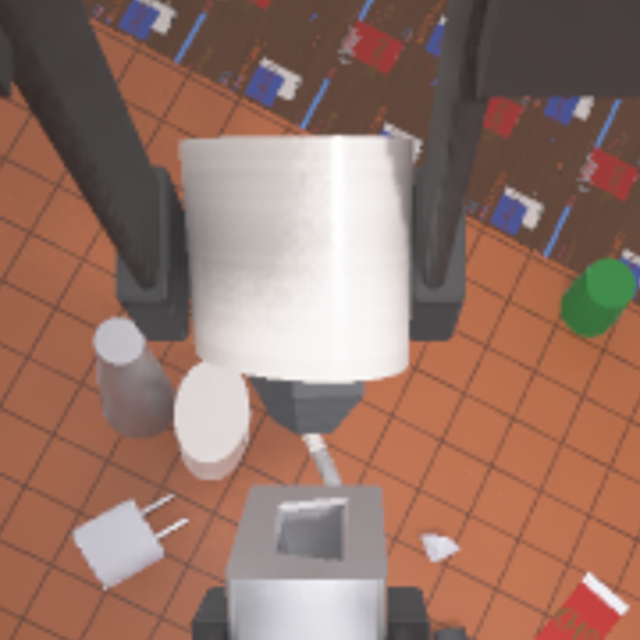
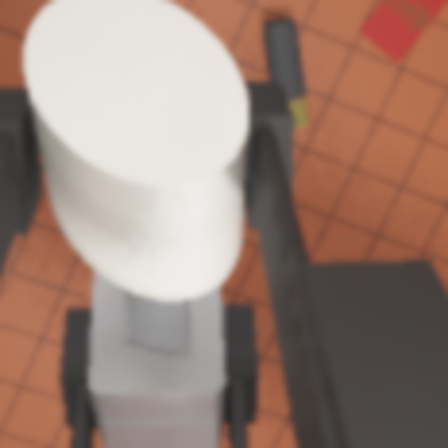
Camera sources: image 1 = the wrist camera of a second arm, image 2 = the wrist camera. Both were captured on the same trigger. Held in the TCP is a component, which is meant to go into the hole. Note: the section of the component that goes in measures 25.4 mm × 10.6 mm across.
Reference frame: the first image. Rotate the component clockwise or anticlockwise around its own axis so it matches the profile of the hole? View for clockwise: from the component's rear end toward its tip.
Clockwise
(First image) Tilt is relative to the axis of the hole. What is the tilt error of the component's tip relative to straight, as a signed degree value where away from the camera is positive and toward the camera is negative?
-2°
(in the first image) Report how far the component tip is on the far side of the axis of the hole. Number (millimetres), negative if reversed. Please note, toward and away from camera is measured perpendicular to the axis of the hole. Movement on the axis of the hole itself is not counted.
+3.4
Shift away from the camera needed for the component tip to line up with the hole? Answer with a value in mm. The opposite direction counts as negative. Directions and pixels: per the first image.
-3.4
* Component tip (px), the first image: (300, 426)
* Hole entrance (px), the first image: (311, 526)
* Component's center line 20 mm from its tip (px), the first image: (296, 301)
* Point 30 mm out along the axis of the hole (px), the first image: (307, 351)
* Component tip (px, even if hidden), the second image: (144, 232)
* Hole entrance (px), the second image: (156, 292)
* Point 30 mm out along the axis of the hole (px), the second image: (150, 207)
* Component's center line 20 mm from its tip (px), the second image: (139, 166)
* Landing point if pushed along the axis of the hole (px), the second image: (148, 278)
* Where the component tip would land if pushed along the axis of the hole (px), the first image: (302, 519)
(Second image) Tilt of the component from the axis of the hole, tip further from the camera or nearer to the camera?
Nearer
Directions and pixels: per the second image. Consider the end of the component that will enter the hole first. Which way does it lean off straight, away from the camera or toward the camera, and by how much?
Toward the camera, 2°
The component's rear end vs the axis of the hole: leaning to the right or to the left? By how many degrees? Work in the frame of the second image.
0 deg
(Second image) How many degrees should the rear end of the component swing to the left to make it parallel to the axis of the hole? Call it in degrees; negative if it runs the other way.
0
